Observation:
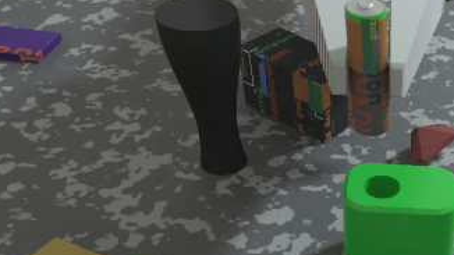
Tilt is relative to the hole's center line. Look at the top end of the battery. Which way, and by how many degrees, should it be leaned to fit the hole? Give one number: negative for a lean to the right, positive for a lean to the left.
-2.4°
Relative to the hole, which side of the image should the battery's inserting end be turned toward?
Left
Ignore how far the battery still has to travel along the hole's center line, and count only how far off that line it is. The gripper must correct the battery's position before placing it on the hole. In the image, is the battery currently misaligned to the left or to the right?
To the left
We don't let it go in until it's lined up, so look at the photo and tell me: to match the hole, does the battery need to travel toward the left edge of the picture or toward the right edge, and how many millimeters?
Toward the right edge, 4.3 mm
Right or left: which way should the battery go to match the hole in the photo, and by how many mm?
Right, 4.3 mm
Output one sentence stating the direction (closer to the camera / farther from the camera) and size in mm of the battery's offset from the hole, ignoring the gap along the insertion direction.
The battery is 2.5 mm farther from the camera.
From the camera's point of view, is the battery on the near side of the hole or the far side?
The far side.
